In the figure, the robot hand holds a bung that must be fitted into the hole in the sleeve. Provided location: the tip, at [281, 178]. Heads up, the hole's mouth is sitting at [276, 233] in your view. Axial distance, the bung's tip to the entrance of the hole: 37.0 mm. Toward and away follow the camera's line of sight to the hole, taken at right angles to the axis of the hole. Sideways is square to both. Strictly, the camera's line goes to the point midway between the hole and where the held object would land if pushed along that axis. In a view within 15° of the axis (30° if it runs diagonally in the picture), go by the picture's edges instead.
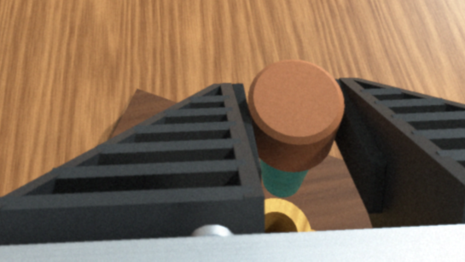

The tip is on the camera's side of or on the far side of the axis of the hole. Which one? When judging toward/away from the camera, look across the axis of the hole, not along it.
far side
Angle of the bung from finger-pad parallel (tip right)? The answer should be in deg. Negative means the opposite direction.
2
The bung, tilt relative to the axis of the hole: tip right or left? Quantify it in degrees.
2° right
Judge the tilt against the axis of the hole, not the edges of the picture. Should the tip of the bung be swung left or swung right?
It should be swung left.
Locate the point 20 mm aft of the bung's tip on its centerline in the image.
[287, 144]
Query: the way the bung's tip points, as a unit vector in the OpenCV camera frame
[0.06, 0.60, 0.80]
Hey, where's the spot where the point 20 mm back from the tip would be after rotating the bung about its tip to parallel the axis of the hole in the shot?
[291, 144]
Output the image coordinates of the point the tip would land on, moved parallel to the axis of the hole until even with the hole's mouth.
[268, 223]
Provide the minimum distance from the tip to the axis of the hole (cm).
0.35
